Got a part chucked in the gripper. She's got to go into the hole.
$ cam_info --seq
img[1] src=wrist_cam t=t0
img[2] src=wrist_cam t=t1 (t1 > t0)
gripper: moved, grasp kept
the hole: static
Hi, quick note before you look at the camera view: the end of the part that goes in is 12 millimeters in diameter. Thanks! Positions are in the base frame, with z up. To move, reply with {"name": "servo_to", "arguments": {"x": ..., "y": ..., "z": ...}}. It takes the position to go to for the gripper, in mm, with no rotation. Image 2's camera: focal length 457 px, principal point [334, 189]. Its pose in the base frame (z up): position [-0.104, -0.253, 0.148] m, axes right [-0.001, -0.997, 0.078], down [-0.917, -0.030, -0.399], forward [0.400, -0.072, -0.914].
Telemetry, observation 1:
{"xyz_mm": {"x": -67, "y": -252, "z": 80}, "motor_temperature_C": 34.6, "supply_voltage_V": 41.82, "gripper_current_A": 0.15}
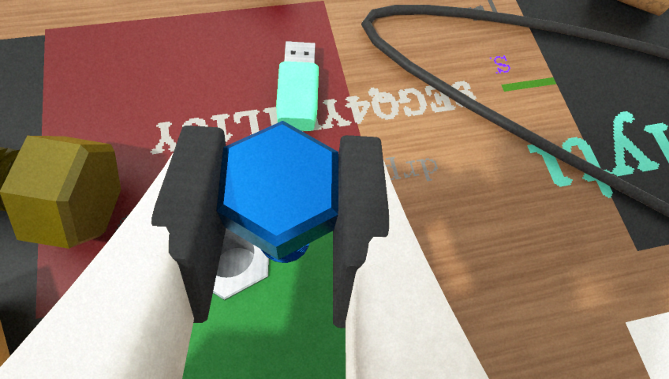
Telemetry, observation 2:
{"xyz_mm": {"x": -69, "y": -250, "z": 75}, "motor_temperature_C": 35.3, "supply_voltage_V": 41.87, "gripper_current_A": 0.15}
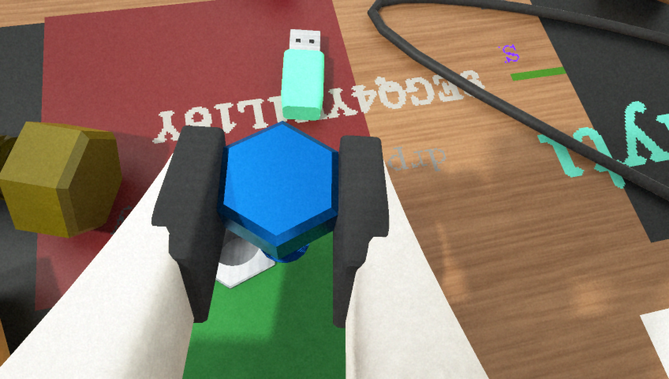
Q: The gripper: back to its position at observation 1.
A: {"name": "servo_to", "arguments": {"x": -67, "y": -252, "z": 80}}
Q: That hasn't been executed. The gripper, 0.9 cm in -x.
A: {"name": "servo_to", "arguments": {"x": -78, "y": -250, "z": 75}}
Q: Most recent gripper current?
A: 0.15 A
